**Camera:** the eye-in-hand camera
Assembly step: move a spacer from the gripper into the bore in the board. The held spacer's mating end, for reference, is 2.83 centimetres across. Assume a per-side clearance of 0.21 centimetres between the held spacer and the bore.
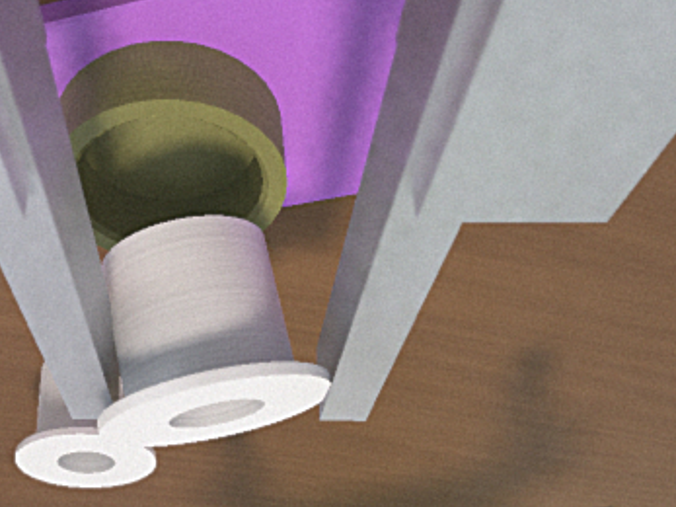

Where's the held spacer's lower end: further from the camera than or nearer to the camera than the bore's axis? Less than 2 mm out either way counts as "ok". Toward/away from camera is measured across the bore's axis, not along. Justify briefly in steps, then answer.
Leading end at (183, 256), bore at (169, 191)
Gap along the axis ≈ 10.9 mm
Pushed straight in, it lands at (182, 207)
Its miss has a component of 16.1 px further from the camera
Scale that way ≈ 3.82 px/mm
Offset = 16.1 / 3.82 = 4.2 mm
So: further

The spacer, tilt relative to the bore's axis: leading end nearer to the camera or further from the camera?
nearer

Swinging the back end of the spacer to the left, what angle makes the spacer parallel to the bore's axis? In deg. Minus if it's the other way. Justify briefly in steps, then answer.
Leading end at (183, 256)
20 mm back along its center line: (206, 366)
If it were straight, that would be at (184, 358)
The difference has a component of 22.3 px to the right
At about 6.17 px/mm, that's 22.3 / 6.17 = 3.6 mm
Its back end leans asin(3.6 / 20) = 10° that way, so its leading end points to the left
So: 10

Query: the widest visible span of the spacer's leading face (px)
165

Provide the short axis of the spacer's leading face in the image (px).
69

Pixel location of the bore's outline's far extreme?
(170, 249)

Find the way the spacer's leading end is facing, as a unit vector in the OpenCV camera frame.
[-0.20, -0.94, 0.27]

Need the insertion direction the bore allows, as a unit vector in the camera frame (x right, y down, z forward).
[-0.03, -0.88, 0.48]

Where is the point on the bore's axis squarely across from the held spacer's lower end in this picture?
(169, 241)

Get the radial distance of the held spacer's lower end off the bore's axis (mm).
4.8
